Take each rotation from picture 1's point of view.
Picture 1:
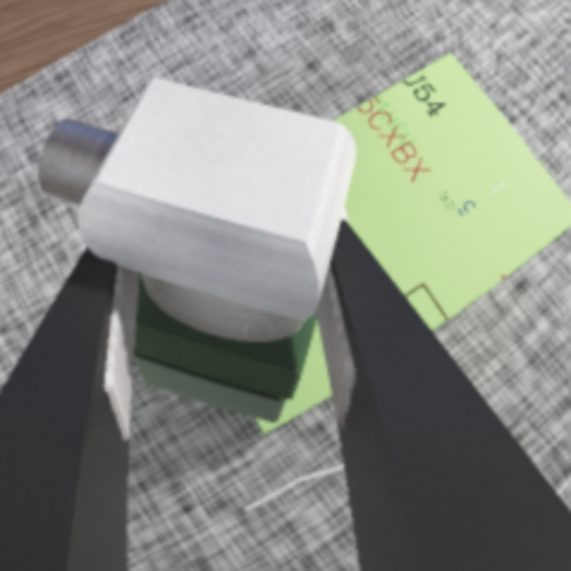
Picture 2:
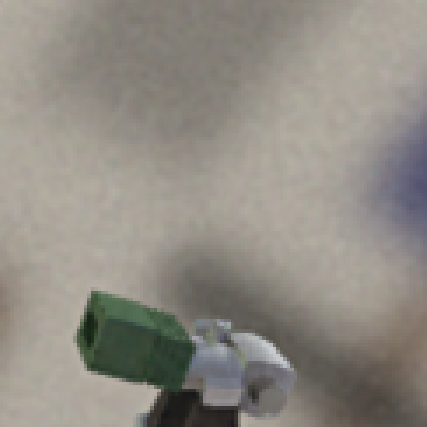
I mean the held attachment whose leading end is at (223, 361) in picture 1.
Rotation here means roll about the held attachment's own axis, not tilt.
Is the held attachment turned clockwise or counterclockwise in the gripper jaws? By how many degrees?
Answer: Clockwise, 21 deg
